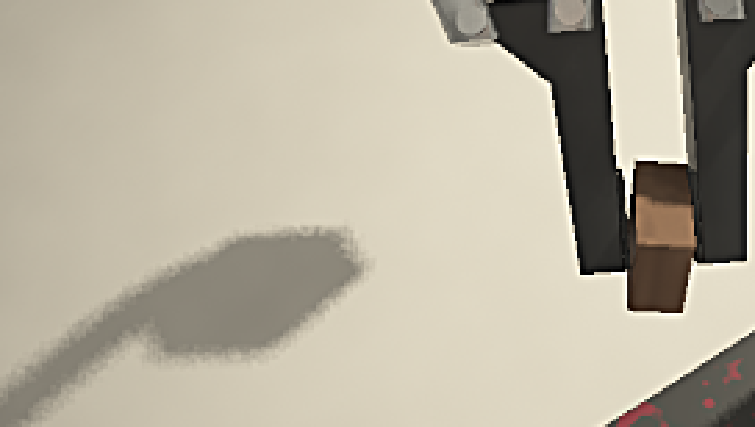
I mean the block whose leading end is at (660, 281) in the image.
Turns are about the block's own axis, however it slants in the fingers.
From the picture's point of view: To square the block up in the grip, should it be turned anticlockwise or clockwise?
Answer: anticlockwise
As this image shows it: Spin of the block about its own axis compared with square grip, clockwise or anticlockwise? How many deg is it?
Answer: clockwise, 7.5°
